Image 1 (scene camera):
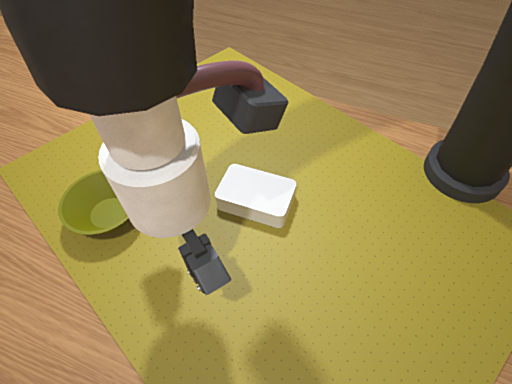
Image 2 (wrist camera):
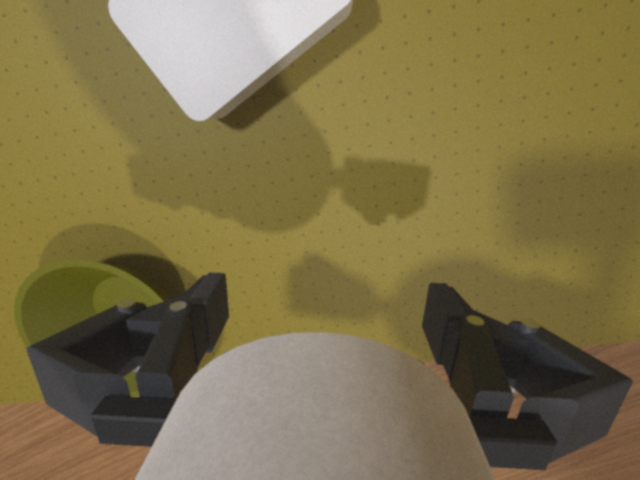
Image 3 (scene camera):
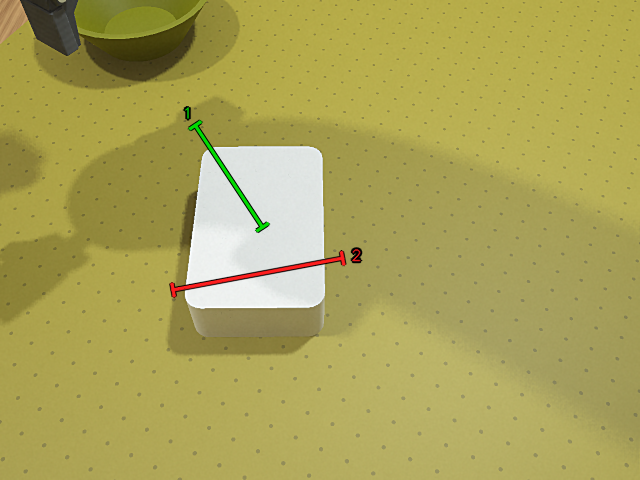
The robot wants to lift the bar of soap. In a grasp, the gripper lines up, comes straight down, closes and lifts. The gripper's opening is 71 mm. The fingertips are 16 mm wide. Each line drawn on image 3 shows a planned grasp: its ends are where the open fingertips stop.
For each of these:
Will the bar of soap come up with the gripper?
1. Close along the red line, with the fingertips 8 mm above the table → Yes
